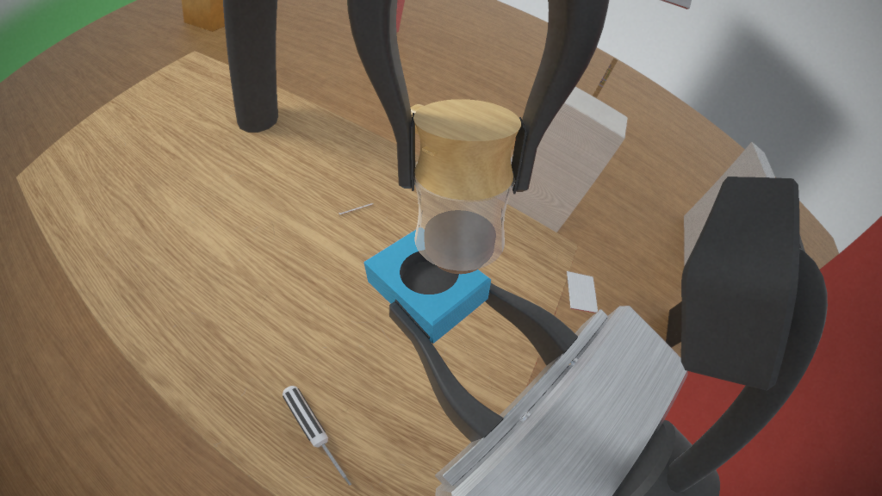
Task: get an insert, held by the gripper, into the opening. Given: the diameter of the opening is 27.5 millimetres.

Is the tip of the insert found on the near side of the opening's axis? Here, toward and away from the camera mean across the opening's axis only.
yes
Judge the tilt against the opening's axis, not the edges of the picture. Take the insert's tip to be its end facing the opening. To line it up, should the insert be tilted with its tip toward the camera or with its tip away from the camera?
Tilt it 3° with its tip away from the camera.
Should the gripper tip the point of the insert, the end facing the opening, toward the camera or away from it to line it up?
Away from it
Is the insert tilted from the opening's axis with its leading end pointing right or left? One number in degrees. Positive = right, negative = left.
-1
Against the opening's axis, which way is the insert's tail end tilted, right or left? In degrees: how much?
1 deg right
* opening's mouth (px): [429, 270]
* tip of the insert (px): [458, 253]
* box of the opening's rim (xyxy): [399, 249, 458, 294]
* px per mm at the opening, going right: 2.2
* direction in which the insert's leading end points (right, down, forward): [-0.02, 0.73, 0.68]
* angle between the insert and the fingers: 3 deg
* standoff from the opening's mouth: 22.7 mm
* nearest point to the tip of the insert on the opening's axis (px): [428, 235]
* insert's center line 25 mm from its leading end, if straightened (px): [461, 204]
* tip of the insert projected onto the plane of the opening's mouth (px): [456, 288]
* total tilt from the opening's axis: 3 deg
